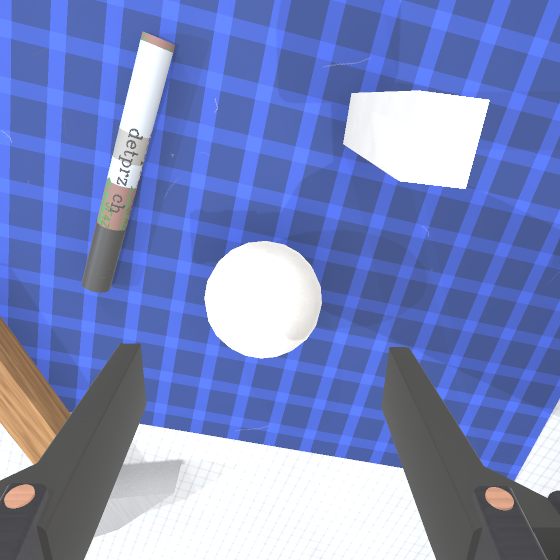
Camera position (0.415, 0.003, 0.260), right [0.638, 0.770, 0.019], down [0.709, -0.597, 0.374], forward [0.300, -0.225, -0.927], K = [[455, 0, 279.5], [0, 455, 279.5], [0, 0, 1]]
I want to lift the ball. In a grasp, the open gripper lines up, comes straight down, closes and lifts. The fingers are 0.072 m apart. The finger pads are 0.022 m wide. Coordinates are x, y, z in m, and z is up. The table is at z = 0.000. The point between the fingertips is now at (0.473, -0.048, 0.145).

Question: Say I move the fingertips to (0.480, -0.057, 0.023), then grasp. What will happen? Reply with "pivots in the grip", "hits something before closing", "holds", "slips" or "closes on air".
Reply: holds

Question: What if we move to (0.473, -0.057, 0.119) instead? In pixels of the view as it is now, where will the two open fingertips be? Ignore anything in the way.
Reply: (144, 347) and (347, 350)

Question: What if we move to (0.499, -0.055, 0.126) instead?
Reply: (196, 402) and (398, 404)

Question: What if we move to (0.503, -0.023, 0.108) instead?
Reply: (272, 334) and (460, 336)

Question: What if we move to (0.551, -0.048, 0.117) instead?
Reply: (302, 461) and (478, 463)

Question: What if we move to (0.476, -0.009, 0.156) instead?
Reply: (248, 324) and (525, 328)

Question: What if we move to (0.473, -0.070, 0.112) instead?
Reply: (124, 359) and (316, 361)

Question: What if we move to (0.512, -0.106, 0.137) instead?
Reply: (115, 519) and (311, 520)
